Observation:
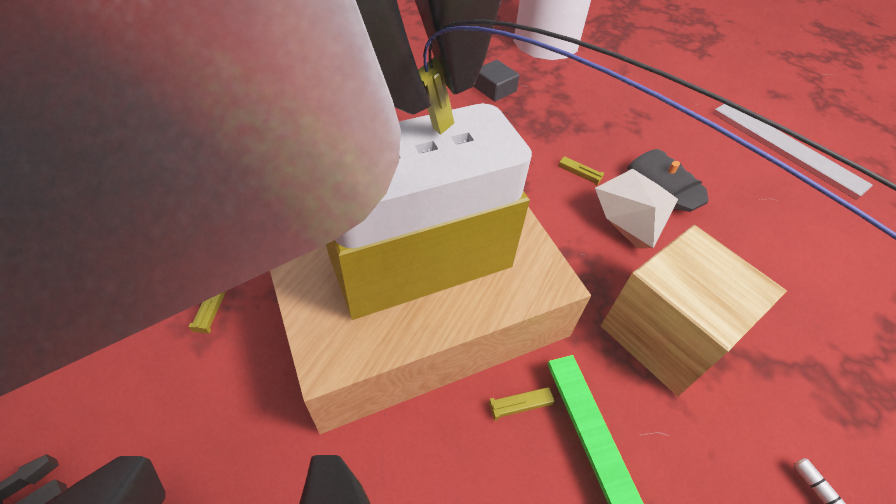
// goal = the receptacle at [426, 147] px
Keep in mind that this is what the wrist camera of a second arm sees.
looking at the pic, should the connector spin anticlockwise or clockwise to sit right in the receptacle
clockwise

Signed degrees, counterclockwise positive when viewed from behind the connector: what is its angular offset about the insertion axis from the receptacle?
+17.4

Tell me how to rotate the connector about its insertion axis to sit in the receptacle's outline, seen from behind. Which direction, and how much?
Clockwise, 17.4 degrees

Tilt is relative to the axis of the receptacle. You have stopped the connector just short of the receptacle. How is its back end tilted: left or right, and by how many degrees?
Left, 11.4°

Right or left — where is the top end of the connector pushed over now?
It is pushed over to the left.

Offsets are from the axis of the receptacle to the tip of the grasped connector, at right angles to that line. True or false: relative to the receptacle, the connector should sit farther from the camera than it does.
False

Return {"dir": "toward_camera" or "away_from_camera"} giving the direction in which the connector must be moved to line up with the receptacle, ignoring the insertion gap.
{"dir": "toward_camera"}

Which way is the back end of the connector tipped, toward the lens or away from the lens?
Toward the lens

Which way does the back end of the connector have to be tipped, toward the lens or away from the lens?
Away from the lens

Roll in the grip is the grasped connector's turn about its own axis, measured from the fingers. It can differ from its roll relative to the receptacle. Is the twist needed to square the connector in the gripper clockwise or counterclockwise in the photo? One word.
clockwise

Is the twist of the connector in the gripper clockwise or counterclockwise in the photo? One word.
counterclockwise

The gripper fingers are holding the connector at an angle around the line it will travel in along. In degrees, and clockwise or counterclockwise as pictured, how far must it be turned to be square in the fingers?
17.4 degrees, clockwise

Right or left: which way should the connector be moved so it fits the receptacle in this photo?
left
